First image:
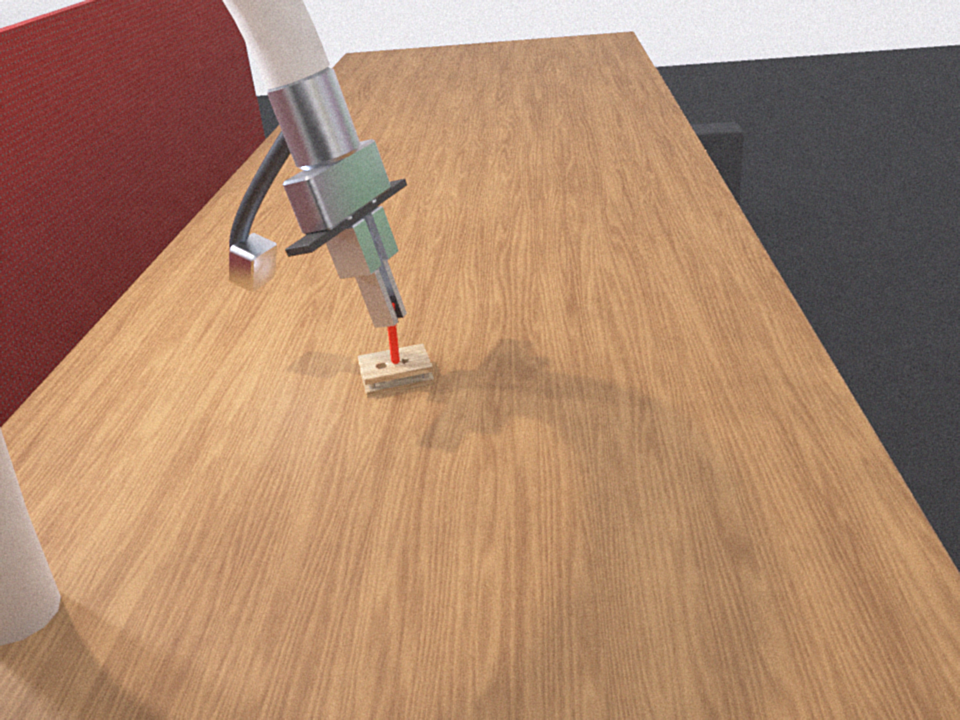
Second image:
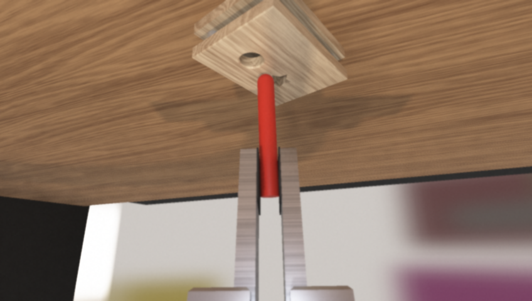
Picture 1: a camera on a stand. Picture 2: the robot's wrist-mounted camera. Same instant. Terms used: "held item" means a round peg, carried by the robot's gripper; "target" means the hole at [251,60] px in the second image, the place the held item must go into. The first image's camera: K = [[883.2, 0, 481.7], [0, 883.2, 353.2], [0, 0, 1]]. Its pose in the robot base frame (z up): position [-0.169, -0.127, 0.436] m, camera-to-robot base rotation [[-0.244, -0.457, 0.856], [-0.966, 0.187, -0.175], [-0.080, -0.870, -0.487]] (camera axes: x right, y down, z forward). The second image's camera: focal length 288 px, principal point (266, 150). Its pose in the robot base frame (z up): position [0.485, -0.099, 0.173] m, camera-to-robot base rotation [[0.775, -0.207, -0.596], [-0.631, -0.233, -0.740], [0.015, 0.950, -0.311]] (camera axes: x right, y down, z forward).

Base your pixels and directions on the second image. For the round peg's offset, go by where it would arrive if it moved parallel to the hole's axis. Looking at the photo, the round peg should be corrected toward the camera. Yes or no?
Yes
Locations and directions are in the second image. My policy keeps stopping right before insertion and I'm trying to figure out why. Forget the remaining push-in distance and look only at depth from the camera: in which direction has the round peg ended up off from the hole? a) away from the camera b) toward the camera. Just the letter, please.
a
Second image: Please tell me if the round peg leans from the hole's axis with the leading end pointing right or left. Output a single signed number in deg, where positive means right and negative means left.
-1
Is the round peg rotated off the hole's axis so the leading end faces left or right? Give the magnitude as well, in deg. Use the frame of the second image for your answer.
1° left
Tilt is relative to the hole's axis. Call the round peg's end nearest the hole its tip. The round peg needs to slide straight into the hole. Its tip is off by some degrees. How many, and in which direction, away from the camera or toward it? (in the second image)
2 degrees, toward the camera.
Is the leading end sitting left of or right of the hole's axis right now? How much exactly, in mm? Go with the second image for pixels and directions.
5.5 mm right
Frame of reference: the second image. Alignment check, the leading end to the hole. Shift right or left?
left
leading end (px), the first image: (395, 363)
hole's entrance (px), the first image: (381, 365)
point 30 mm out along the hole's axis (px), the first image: (376, 330)
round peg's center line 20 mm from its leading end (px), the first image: (393, 340)
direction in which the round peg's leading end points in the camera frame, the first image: [0.04, 0.87, 0.48]
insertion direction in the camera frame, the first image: [0.08, 0.87, 0.49]
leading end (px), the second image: (265, 75)
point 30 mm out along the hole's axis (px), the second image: (251, 133)
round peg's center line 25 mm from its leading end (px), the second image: (267, 131)
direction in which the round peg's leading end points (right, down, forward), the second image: [-0.03, -0.96, 0.28]
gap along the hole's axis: 0.2 mm
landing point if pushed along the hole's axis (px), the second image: (265, 74)
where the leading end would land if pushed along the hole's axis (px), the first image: (395, 364)
